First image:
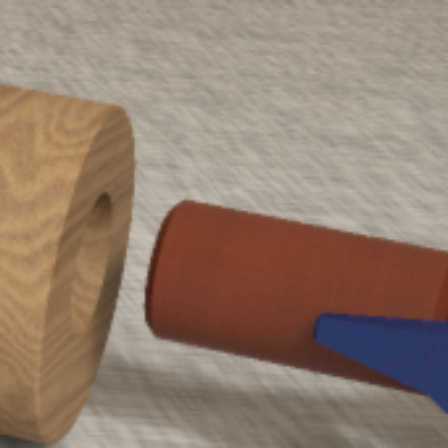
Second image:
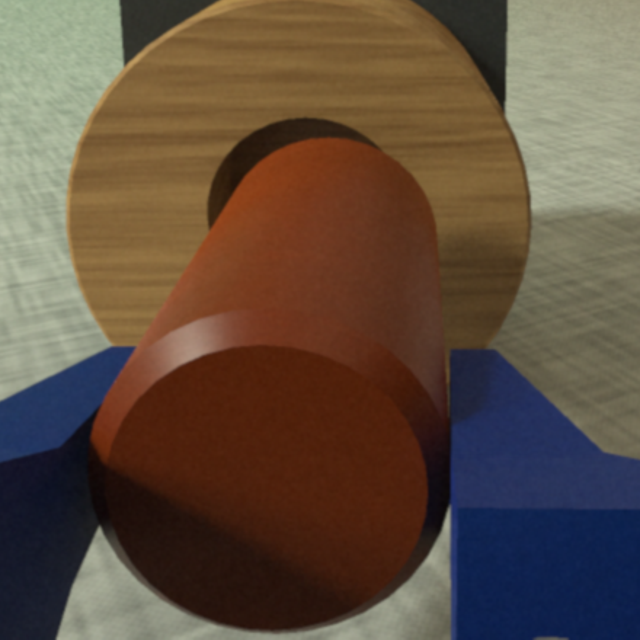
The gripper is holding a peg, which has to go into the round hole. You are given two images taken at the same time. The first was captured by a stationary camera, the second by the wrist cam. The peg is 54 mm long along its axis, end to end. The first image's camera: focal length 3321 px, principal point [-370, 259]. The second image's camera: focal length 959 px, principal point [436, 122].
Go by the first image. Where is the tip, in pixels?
[162, 267]

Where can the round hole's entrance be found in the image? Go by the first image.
[91, 264]

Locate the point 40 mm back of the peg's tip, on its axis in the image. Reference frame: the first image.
[375, 311]

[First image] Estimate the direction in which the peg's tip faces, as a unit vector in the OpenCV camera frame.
[-0.91, -0.20, 0.36]

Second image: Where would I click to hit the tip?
[331, 236]

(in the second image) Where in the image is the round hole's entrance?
[307, 214]

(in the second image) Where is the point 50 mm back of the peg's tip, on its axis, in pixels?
[275, 461]

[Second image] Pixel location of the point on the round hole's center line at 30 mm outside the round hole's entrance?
[287, 301]

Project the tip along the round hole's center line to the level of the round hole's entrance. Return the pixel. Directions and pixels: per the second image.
[336, 206]

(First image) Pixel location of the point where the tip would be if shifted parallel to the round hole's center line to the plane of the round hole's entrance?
[97, 254]

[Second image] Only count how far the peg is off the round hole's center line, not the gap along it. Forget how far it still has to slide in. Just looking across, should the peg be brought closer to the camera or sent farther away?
farther away

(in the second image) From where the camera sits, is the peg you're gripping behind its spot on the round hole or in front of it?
In front

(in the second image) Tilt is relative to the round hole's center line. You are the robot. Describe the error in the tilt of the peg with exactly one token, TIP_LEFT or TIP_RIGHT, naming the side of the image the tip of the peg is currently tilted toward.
TIP_RIGHT

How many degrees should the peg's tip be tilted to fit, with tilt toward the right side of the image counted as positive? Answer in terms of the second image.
-2°

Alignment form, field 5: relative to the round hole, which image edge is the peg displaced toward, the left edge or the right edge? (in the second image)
Right edge

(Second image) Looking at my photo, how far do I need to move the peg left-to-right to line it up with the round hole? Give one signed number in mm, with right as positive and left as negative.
-3.7 mm

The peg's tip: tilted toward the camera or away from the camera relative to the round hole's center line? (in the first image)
Away
